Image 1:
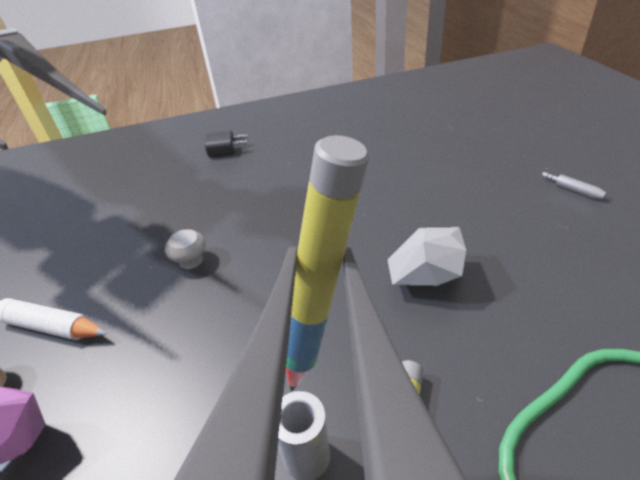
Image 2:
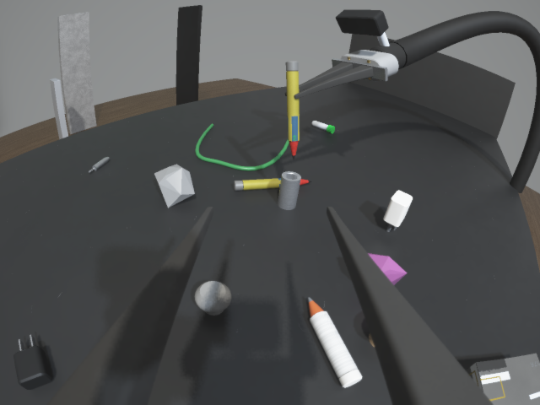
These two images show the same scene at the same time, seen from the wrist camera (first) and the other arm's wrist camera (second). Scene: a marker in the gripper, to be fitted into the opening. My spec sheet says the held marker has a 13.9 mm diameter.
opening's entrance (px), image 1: (297, 416)
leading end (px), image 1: (292, 389)
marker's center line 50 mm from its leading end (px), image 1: (308, 313)
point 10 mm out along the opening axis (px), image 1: (295, 405)
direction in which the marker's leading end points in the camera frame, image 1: [-0.15, 0.75, 0.65]
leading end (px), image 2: (293, 159)
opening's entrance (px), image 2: (291, 176)
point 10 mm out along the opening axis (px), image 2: (292, 168)
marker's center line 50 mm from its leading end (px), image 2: (293, 118)
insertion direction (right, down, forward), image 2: [-0.11, 0.82, 0.56]
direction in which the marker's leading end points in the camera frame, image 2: [0.03, 0.91, 0.41]
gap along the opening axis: 22.2 mm
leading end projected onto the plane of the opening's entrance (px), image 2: (291, 176)
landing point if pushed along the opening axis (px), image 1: (297, 415)
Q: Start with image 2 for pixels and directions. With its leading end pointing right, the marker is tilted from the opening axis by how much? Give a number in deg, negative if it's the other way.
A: 9
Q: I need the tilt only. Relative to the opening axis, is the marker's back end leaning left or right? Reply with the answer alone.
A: left
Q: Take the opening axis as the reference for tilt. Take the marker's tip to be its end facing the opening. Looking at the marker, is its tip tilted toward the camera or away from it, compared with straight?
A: toward
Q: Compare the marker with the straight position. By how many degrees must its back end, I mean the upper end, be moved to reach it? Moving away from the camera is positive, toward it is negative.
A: -9°
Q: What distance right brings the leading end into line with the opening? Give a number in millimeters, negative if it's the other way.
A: 0.3
